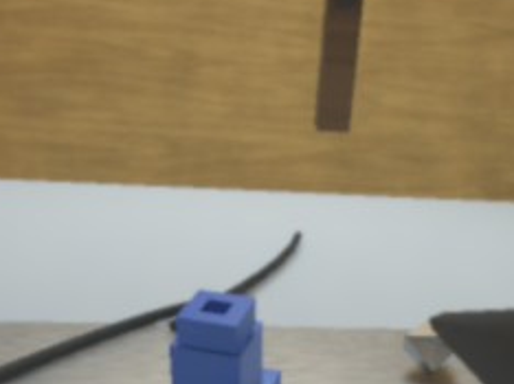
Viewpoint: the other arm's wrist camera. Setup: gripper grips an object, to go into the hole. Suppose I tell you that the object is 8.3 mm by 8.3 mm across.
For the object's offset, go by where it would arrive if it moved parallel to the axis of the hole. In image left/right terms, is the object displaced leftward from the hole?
No
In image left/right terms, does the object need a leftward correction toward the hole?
Yes
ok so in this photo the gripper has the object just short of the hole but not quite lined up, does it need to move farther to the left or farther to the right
farther to the left
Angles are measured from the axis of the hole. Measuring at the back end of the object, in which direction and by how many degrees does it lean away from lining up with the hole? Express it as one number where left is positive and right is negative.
-2°
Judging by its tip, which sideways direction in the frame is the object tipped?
Left
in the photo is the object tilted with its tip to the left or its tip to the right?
left
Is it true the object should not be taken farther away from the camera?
No
